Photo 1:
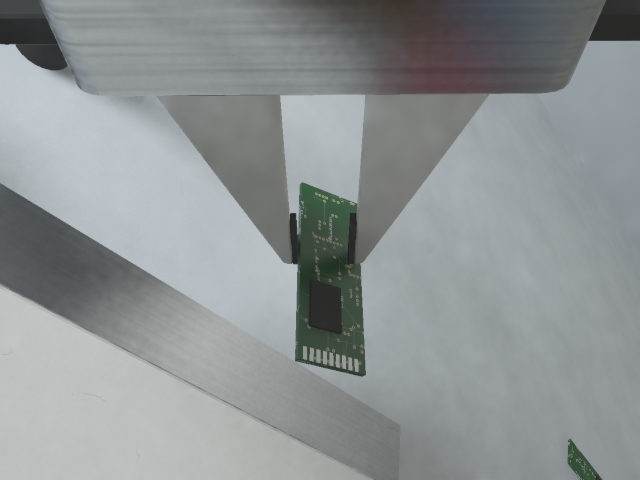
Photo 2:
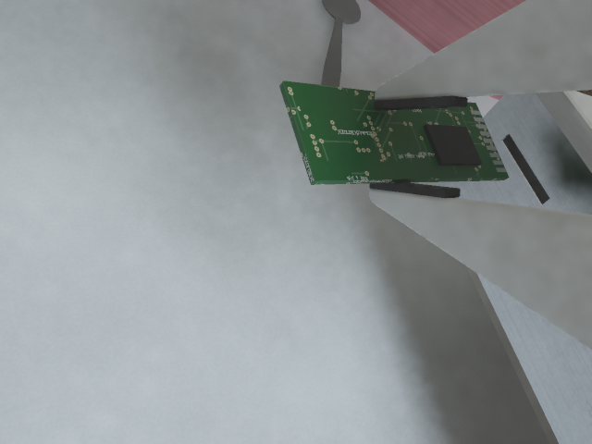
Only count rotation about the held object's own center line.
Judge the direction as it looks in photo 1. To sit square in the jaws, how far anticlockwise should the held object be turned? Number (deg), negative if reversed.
32
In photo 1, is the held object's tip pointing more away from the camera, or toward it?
Toward
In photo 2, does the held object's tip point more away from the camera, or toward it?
Away
